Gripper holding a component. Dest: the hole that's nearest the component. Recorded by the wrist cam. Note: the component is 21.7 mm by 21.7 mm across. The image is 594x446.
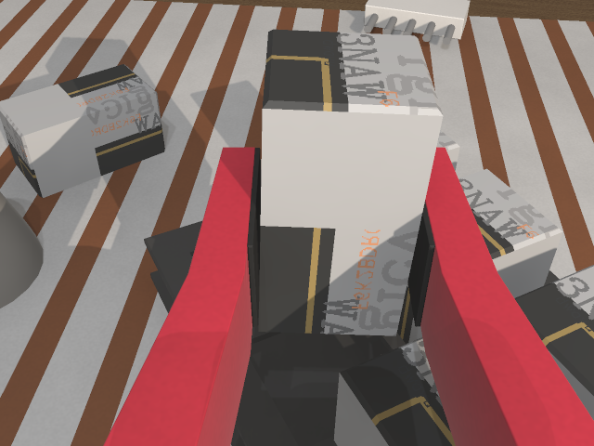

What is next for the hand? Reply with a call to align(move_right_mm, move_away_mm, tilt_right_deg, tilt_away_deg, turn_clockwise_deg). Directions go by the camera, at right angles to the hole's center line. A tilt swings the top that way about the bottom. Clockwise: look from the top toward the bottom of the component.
align(1.9, 3.8, -2, -1, -27)
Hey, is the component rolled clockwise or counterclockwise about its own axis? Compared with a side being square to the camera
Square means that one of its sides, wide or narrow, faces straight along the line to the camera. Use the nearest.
counterclockwise
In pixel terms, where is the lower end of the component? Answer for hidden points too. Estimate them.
(324, 287)
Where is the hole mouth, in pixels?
(330, 367)
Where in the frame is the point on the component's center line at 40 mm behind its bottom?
(347, 74)
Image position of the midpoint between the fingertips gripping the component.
(332, 188)
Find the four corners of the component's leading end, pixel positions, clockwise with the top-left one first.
(267, 246), (378, 250), (390, 335), (263, 331)
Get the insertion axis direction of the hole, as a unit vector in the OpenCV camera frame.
[-0.01, 0.76, 0.65]
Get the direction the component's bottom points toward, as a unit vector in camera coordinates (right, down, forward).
[-0.05, 0.77, 0.64]
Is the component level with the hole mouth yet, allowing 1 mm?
no
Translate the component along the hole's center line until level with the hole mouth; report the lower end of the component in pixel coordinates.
(320, 382)
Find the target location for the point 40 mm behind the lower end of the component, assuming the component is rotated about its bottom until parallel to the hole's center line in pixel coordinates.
(335, 76)
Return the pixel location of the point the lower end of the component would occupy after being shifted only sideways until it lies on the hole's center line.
(336, 272)
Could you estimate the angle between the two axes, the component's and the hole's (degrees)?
2.5°
